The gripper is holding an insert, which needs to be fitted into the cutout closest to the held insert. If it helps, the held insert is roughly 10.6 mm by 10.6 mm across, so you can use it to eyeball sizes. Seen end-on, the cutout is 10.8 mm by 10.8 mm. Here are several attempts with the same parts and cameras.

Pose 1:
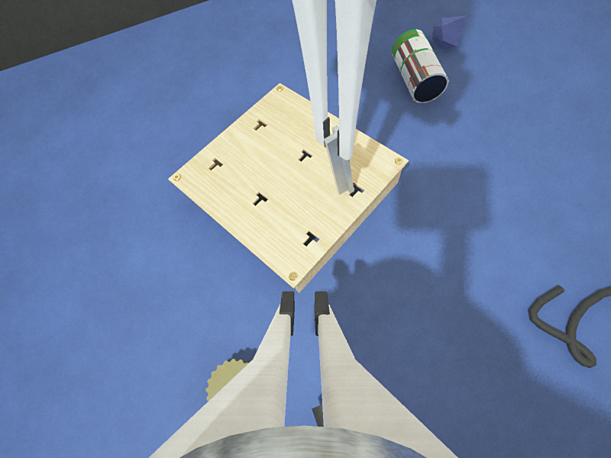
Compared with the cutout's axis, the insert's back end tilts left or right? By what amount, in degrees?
Left, 5 degrees
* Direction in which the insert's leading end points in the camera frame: [0.19, 0.31, 0.93]

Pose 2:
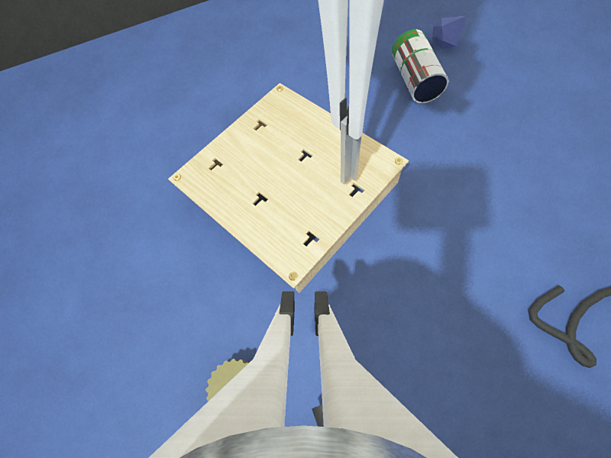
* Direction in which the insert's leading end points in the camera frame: [0.09, 0.33, 0.94]

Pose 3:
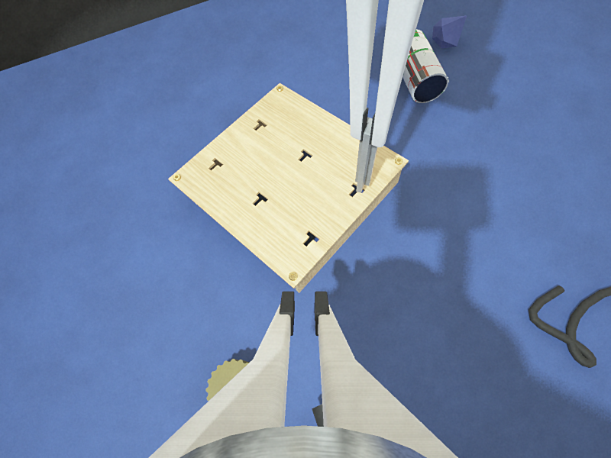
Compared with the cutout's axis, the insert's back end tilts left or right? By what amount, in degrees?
Right, 1 degree
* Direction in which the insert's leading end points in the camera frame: [0.09, 0.33, 0.94]

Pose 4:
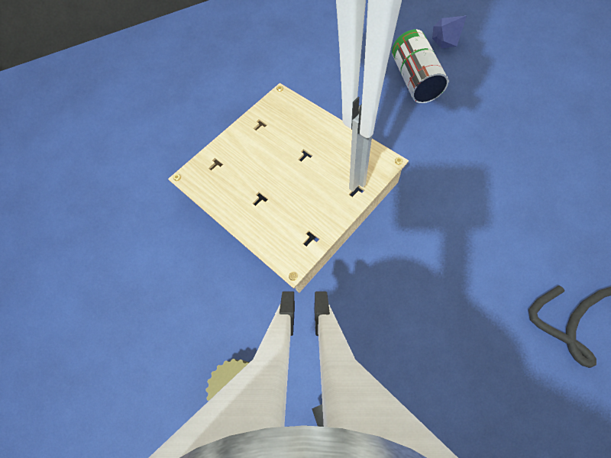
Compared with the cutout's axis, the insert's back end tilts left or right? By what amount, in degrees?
0 degrees
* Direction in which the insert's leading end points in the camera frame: [0.09, 0.42, 0.90]

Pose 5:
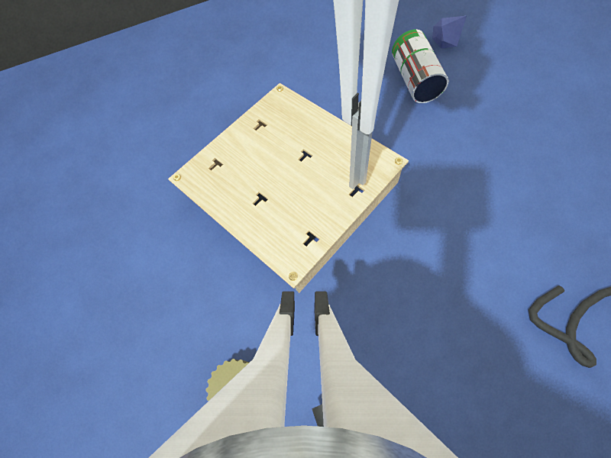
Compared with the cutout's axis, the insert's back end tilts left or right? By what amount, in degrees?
0 degrees
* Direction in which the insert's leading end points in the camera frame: [0.09, 0.42, 0.90]

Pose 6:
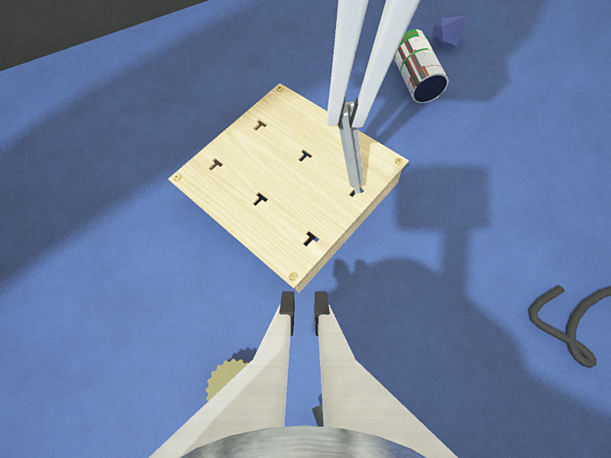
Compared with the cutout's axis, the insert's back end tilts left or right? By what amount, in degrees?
Left, 9 degrees
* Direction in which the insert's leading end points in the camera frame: [0.23, 0.53, 0.82]

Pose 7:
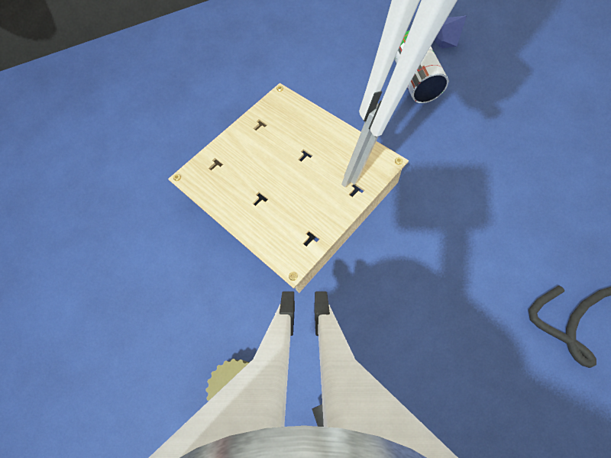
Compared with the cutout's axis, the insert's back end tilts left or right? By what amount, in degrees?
Right, 12 degrees
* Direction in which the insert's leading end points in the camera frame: [-0.13, 0.44, 0.89]

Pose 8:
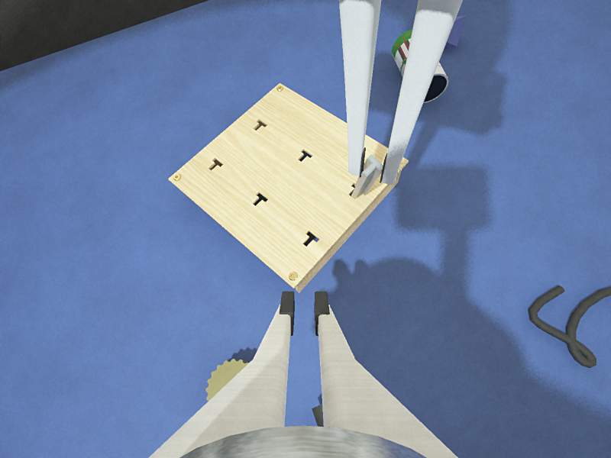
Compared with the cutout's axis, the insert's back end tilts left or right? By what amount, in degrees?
Right, 5 degrees
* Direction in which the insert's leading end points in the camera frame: [0.05, 0.08, 1.00]
